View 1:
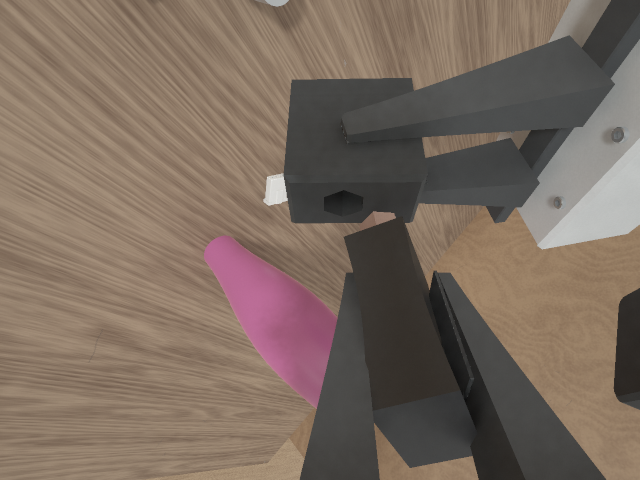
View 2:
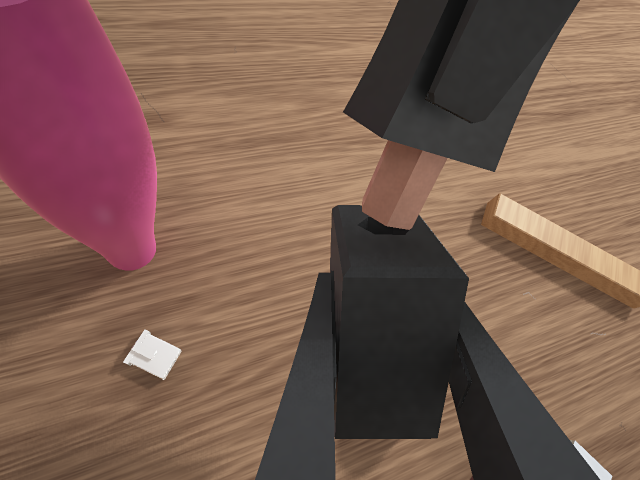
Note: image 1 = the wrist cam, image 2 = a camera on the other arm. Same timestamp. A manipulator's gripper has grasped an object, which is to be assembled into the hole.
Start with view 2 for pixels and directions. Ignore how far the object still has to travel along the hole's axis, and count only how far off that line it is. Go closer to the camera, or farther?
Farther.
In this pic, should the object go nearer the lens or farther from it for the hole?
Farther
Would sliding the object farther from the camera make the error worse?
No
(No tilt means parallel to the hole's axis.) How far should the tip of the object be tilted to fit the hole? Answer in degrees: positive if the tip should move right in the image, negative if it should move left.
+18.9°
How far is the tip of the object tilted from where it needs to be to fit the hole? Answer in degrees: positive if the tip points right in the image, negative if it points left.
-18.9°
